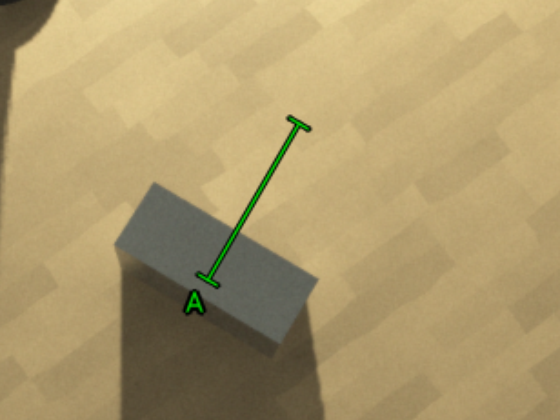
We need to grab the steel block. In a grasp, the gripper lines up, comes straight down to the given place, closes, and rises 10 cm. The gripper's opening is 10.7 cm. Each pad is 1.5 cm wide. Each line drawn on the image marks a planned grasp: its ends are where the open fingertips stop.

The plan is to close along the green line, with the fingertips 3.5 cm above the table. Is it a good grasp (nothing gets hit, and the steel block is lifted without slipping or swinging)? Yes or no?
No
